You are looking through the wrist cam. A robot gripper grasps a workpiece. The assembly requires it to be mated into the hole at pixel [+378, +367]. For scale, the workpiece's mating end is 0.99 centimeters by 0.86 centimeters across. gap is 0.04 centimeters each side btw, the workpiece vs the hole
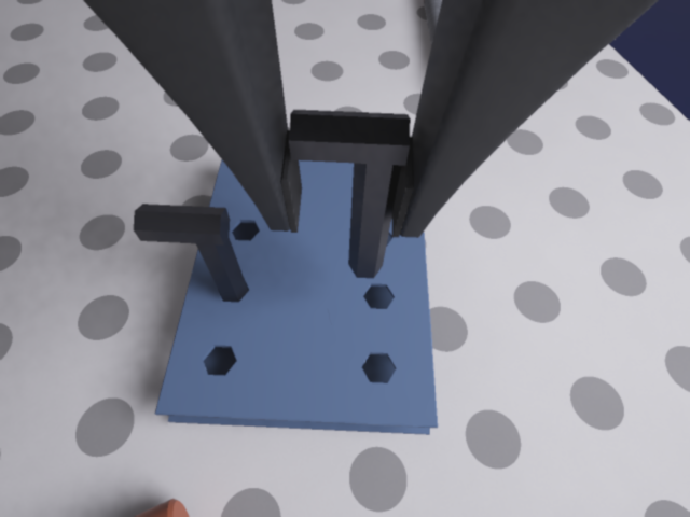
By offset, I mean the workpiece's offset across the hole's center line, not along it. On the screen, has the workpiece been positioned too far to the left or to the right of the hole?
It has been positioned too far to the left.

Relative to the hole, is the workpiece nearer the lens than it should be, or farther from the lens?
Farther

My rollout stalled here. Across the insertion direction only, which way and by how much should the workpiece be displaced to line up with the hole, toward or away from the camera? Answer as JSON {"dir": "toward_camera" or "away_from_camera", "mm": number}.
{"dir": "toward_camera", "mm": 21.1}
